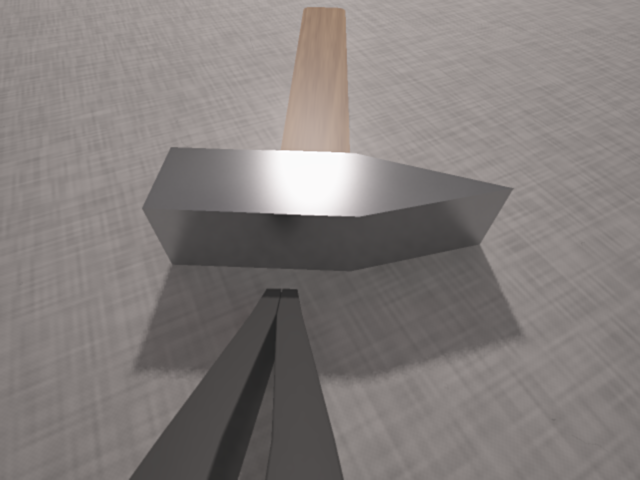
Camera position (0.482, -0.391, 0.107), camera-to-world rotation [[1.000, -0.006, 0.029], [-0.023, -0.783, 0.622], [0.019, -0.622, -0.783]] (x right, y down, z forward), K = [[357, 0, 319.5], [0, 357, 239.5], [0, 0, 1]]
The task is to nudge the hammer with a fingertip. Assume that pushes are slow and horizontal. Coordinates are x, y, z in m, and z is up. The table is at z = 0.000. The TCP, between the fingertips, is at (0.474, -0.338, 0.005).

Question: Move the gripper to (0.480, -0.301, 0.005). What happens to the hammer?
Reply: It slides along with almost no turn.

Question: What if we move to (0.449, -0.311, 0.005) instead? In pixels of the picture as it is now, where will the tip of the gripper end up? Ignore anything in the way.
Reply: (217, 240)

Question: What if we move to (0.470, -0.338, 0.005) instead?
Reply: (268, 307)

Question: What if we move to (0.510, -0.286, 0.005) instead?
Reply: (377, 192)

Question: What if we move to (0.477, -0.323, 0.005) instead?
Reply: (294, 268)
